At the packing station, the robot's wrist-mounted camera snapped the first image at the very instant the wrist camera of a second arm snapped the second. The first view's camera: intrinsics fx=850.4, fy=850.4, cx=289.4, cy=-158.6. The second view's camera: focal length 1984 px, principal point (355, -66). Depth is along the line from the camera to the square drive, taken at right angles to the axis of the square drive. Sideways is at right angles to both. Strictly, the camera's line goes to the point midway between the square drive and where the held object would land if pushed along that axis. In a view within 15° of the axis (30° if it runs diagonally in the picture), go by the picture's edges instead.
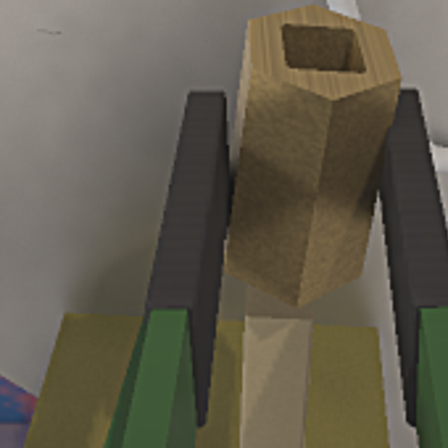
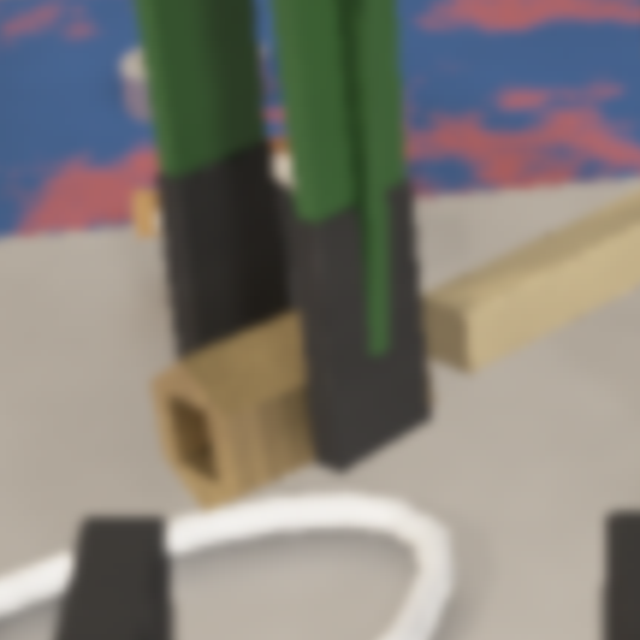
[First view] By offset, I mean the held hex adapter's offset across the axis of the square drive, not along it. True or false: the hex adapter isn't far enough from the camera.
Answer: True
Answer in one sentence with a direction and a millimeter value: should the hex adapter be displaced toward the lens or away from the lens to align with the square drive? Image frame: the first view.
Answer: It should be displaced 1.0 mm away from the lens.
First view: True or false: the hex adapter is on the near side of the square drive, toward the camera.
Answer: True
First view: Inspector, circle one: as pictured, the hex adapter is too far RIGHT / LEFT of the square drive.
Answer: Right
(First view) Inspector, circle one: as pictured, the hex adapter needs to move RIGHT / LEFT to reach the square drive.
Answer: Left
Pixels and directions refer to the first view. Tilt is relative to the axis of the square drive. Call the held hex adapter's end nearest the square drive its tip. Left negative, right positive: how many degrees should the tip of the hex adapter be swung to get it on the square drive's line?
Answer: 5°
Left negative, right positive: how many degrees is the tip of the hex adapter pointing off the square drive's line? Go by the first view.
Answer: -5°
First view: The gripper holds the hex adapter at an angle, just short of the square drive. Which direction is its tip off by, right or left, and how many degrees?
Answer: Left, 5 degrees
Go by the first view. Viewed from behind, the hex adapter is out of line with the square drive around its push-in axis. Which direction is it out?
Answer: Counterclockwise
